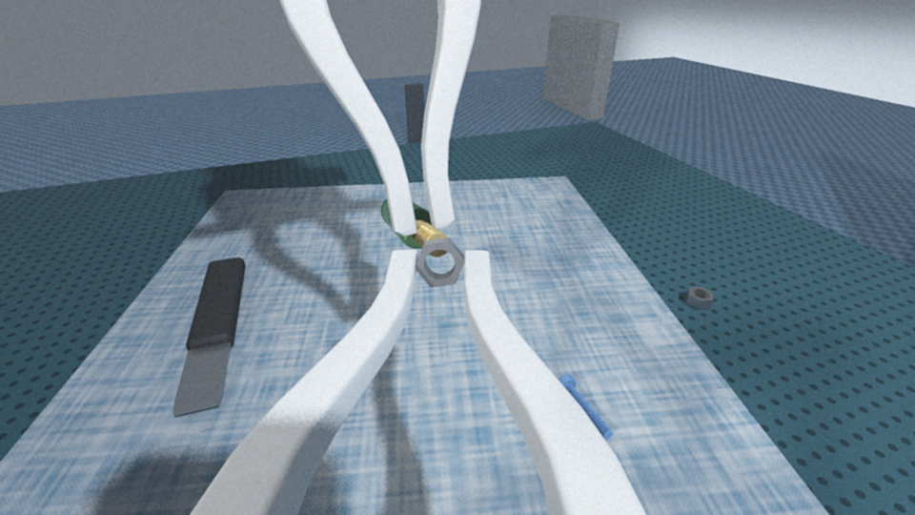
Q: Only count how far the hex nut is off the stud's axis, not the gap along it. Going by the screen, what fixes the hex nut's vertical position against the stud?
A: Bring it higher

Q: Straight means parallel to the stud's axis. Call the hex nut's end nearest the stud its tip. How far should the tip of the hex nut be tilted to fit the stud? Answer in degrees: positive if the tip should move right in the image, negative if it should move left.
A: -17°
